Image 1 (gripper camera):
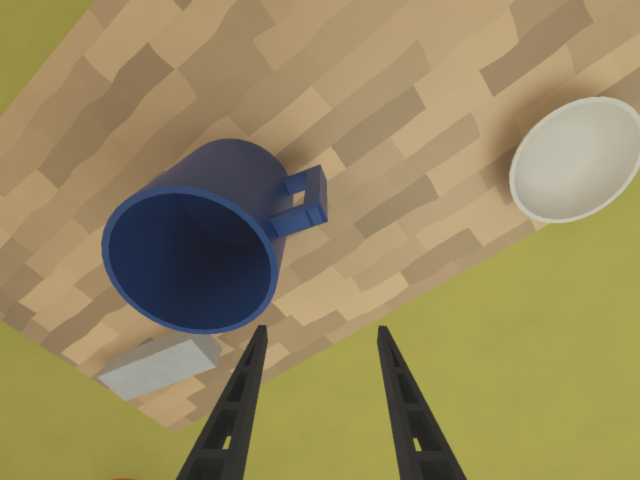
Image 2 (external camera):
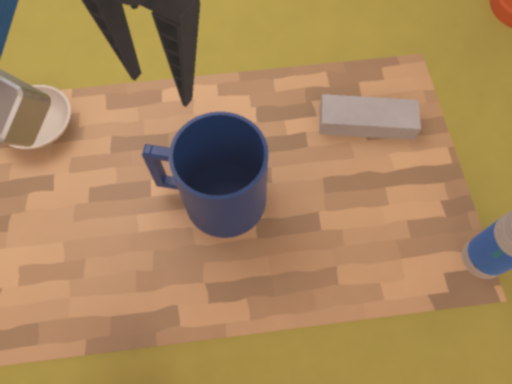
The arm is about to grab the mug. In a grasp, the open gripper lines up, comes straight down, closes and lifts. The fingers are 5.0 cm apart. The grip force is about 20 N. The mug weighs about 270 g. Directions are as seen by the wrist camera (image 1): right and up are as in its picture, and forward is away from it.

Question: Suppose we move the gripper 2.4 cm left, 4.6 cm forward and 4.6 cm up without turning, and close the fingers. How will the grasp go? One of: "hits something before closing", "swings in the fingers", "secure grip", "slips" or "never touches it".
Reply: secure grip
